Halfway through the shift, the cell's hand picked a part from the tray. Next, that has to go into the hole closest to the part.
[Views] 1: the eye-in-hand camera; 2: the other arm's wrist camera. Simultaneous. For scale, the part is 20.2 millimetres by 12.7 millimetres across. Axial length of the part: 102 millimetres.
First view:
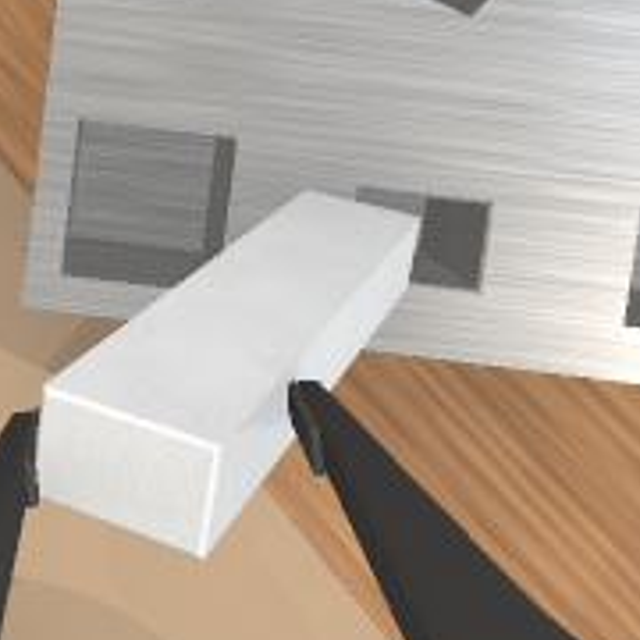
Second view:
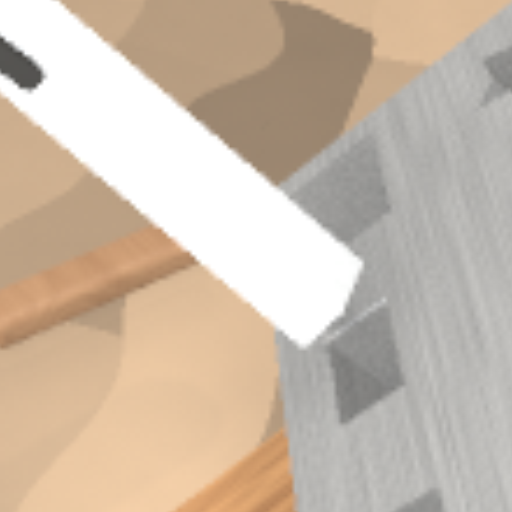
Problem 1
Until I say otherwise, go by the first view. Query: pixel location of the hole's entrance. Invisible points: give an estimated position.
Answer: (419, 240)
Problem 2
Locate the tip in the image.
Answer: (356, 237)
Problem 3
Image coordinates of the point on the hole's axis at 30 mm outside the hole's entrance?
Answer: (464, 272)
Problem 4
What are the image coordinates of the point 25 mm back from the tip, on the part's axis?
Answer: (318, 275)
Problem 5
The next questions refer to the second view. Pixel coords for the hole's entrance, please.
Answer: (361, 361)
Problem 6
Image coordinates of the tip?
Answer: (335, 306)
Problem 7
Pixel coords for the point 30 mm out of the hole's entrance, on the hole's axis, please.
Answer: (256, 285)
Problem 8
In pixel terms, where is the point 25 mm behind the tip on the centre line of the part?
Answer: (241, 226)
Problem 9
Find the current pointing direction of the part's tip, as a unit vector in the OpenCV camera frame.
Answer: [0.76, 0.64, 0.05]
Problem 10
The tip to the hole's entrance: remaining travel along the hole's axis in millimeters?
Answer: 5.4 mm
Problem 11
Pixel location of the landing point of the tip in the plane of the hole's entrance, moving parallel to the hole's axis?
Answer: (353, 319)
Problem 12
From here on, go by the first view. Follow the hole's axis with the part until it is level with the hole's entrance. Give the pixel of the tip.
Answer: (351, 232)
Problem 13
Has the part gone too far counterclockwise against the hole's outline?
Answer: No
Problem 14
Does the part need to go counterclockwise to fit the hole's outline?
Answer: Yes
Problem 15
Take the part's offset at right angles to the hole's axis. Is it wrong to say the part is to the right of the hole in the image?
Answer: Yes
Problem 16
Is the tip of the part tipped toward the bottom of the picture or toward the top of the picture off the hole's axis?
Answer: Up
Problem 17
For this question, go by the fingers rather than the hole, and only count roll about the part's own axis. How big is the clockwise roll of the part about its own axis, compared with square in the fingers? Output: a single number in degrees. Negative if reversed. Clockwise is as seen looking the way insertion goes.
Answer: 16
